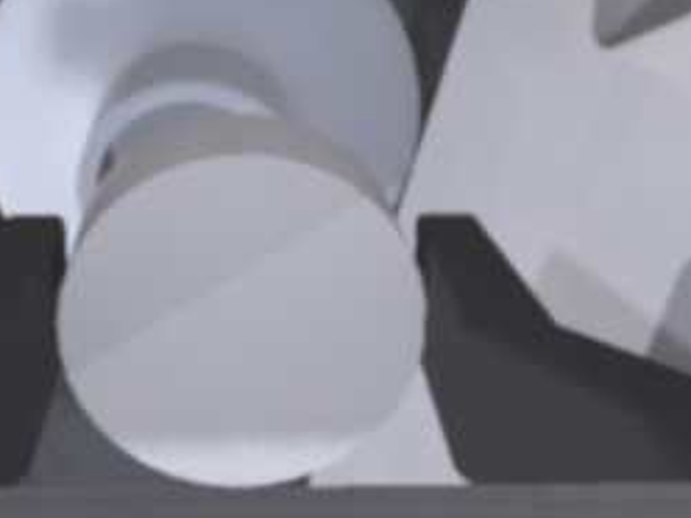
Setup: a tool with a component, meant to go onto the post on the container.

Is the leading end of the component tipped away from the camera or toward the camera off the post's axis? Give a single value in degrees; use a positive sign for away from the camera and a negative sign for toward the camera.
0

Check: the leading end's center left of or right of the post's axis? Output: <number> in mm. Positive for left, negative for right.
-5.6

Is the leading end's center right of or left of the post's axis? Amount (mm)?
Right, 5.6 mm

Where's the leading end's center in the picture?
[238, 268]

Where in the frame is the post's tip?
[190, 192]

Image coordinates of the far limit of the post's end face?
[189, 293]

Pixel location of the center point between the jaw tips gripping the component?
[241, 279]

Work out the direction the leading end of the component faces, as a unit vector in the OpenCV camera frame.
[-0.03, -0.26, 0.96]

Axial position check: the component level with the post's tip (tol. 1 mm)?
No

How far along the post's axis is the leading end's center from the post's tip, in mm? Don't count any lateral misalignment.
20.7 mm

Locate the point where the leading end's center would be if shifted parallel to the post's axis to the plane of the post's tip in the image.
[236, 193]

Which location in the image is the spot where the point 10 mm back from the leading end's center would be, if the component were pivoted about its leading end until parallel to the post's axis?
[240, 315]

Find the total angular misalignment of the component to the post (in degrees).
1°
